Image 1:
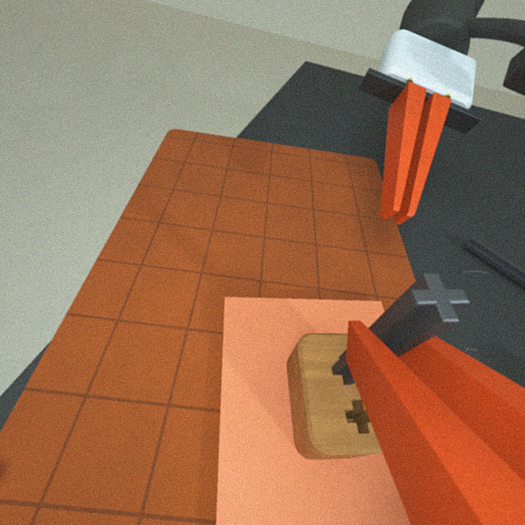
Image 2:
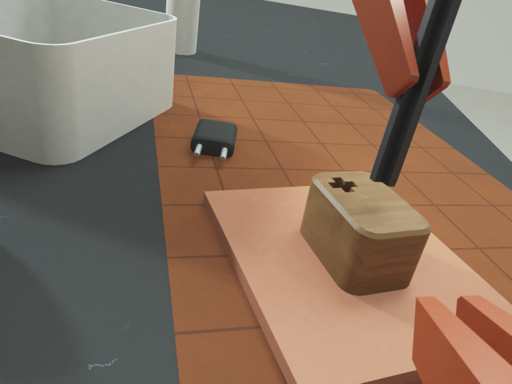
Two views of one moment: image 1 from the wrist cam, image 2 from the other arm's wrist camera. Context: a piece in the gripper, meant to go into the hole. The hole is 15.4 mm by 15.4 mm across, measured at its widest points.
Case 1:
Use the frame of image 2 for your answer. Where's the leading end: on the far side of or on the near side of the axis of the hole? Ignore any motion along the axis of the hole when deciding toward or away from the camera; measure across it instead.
near side
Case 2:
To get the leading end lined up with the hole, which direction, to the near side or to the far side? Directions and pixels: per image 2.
far side
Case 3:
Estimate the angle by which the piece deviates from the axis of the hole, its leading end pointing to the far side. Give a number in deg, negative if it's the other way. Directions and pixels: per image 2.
-8
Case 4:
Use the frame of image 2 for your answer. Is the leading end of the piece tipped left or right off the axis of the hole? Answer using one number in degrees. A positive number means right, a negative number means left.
-1
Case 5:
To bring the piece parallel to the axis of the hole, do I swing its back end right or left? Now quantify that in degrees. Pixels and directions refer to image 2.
left, 1°
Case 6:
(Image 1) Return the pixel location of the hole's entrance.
(360, 416)
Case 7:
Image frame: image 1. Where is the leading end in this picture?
(344, 370)
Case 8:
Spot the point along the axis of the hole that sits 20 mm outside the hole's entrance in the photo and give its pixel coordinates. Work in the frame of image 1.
(377, 408)
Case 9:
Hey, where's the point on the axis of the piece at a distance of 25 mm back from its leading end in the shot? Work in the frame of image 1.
(360, 358)
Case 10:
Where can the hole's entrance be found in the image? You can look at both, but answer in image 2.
(343, 184)
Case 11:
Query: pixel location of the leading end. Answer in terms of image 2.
(382, 181)
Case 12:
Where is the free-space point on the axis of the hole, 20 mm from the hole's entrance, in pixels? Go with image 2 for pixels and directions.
(352, 150)
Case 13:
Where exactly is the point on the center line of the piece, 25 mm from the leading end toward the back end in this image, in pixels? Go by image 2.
(399, 132)
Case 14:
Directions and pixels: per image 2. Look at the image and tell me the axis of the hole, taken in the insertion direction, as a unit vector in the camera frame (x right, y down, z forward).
[-0.14, 0.86, 0.49]
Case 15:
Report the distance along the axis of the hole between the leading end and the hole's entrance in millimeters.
12.2 mm
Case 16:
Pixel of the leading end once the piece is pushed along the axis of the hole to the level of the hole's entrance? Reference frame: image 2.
(375, 202)
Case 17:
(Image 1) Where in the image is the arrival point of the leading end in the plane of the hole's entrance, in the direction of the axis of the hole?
(336, 377)
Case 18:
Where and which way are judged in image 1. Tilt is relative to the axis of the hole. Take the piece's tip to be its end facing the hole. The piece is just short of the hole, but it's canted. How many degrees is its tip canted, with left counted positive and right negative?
-6°
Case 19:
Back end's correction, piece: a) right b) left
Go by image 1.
a
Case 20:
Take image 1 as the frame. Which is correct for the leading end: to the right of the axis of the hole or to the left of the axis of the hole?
left
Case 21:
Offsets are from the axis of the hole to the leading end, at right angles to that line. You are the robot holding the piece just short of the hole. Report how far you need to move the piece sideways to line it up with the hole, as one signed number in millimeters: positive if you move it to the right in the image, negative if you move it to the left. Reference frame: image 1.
+9.0 mm
